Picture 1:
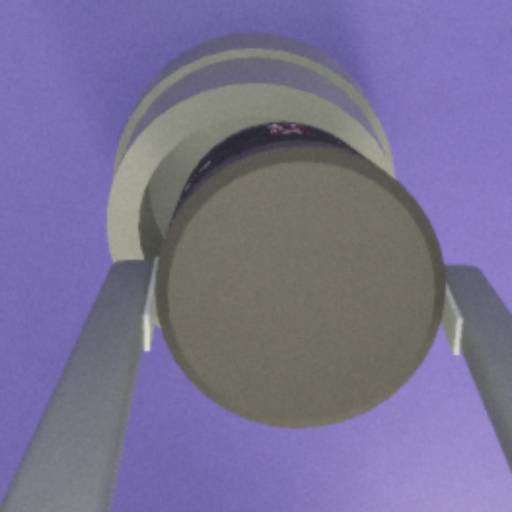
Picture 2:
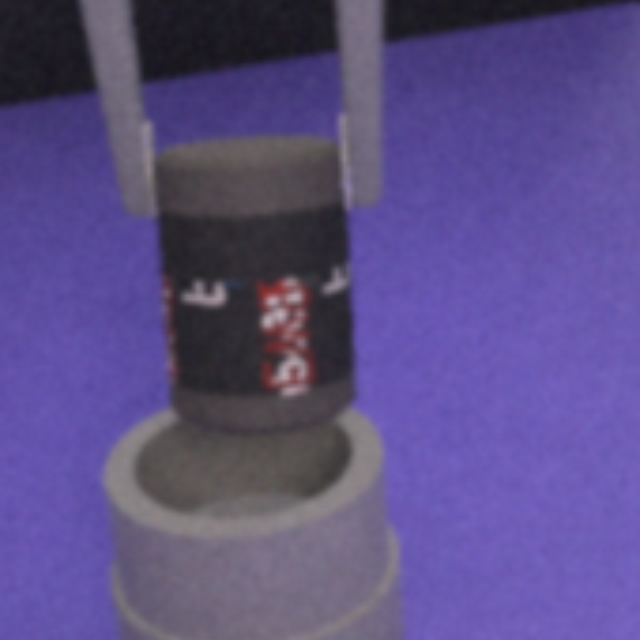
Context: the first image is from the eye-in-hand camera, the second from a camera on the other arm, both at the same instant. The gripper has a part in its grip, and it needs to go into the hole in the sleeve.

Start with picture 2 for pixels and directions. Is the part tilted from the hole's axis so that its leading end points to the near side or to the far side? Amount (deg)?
near side, 11°
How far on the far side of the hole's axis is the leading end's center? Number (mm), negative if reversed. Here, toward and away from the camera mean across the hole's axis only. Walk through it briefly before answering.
Picture 2: leading end at [264, 406], hole at [243, 456]
Picture 1: leading end at [281, 226], hole at [255, 229]
Let g be the gap along the axis, d the offset away from picture 2's camera, and s the offset to the right in picture 2
s ≈ 5.9 mm
In picture 2 it looks 10.5 mm out along the axis: 0.86 g + 0.51 d - 0.01 s = 10.5
In picture 1 it looks -0.6 mm out along the axis: 0.36 g - 0.93 d - 0.13 s = -0.6
Solving: g = 10.1 mm, d = 3.7 mm
Answer: 3.7
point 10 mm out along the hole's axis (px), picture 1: [255, 247]
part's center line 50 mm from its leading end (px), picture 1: [297, 280]
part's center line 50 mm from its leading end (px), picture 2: [251, 188]
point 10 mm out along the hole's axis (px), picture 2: [238, 417]
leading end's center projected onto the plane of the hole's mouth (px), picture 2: [268, 444]
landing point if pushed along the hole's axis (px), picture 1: [279, 209]
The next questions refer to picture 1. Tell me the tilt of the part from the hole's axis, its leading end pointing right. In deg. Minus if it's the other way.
-1
